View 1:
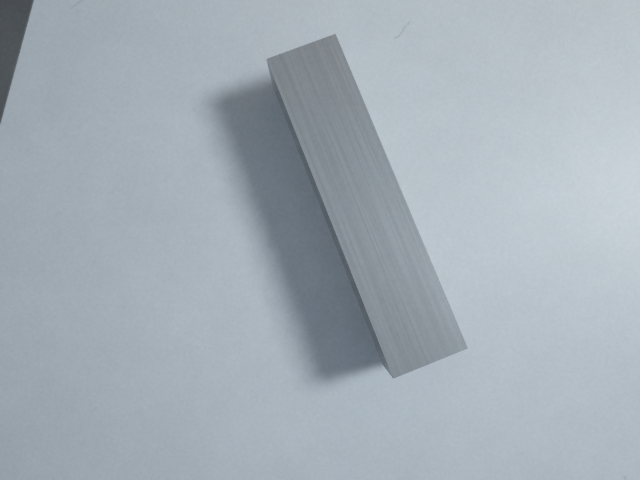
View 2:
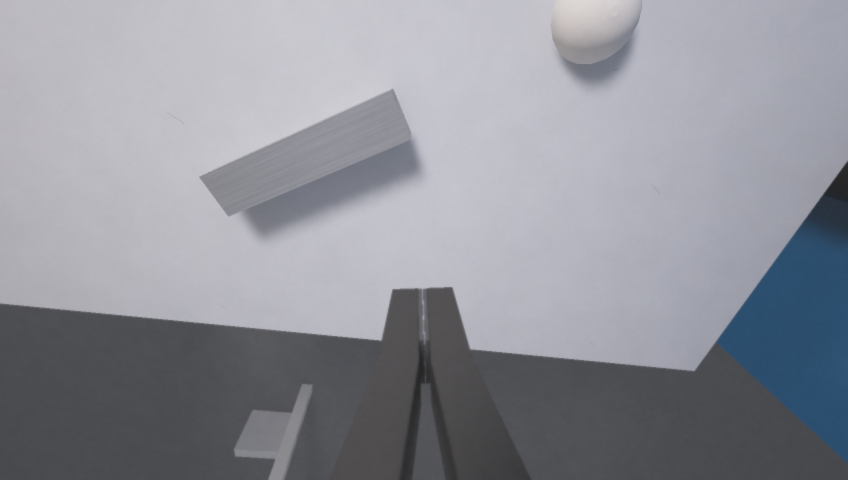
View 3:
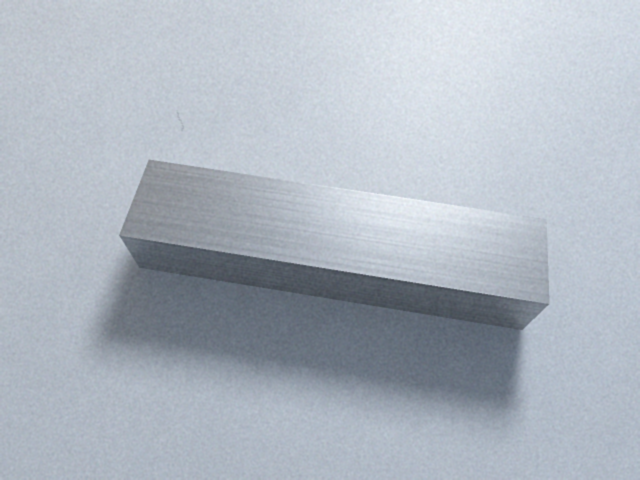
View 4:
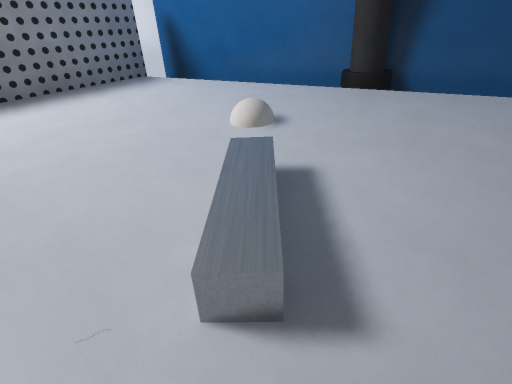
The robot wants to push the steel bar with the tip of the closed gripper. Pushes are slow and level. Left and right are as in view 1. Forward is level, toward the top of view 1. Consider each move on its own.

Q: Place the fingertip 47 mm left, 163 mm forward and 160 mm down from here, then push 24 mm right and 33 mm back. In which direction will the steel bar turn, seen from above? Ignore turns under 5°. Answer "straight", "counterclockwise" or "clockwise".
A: straight

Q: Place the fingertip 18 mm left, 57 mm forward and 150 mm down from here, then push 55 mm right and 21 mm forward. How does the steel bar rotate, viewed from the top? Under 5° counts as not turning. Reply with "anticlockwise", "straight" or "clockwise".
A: anticlockwise

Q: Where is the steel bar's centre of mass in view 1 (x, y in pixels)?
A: (359, 203)

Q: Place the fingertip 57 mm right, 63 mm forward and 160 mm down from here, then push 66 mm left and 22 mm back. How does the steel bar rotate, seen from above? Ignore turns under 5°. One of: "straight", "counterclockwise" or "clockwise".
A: clockwise

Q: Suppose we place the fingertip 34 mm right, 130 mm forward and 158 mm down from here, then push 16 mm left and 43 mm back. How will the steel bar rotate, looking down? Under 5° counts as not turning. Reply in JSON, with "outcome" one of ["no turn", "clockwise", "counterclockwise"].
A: {"outcome": "counterclockwise"}

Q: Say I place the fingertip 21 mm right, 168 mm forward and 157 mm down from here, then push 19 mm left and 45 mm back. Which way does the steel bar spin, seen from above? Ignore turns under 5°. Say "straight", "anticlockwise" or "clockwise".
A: anticlockwise

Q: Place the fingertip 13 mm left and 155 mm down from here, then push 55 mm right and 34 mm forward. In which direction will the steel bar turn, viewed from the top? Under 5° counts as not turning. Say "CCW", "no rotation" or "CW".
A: CCW

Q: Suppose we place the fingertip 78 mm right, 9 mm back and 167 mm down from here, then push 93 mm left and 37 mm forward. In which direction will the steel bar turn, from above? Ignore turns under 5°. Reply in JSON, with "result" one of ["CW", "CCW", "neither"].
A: {"result": "CW"}

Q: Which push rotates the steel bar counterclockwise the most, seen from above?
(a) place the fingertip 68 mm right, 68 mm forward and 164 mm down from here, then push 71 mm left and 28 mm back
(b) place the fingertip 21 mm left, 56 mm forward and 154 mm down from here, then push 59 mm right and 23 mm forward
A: (b)
